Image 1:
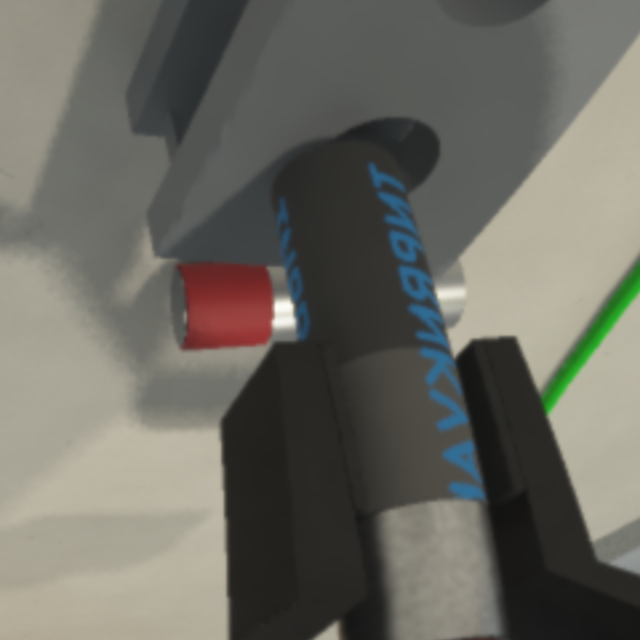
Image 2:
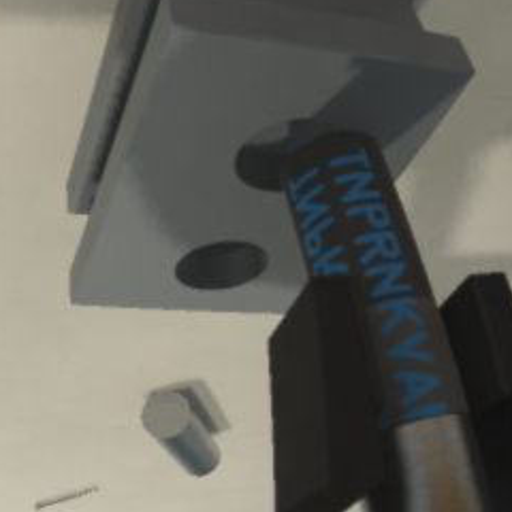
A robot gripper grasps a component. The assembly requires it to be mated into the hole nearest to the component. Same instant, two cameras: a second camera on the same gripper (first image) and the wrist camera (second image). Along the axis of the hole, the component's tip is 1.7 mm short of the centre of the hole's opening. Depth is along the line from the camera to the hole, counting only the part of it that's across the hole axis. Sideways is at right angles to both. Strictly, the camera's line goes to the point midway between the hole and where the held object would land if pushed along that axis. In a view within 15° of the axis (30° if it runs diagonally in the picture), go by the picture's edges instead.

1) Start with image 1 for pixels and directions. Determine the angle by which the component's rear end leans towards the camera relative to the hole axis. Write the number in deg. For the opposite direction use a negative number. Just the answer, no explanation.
2
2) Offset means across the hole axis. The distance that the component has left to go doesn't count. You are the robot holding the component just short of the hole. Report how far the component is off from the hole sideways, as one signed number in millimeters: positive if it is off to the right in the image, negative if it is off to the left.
-4.8 mm
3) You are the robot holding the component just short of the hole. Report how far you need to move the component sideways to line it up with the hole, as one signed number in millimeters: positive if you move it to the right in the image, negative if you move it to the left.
+4.8 mm
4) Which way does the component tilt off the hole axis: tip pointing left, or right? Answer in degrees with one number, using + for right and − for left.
2
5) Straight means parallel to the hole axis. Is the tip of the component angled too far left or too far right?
Too far right
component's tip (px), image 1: (334, 183)
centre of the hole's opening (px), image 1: (374, 166)
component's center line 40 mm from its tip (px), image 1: (411, 550)
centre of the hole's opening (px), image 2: (291, 157)
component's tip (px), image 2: (330, 162)
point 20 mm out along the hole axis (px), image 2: (322, 287)
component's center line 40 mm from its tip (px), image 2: (413, 452)
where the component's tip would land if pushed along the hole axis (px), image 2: (327, 153)
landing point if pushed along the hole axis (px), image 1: (330, 171)
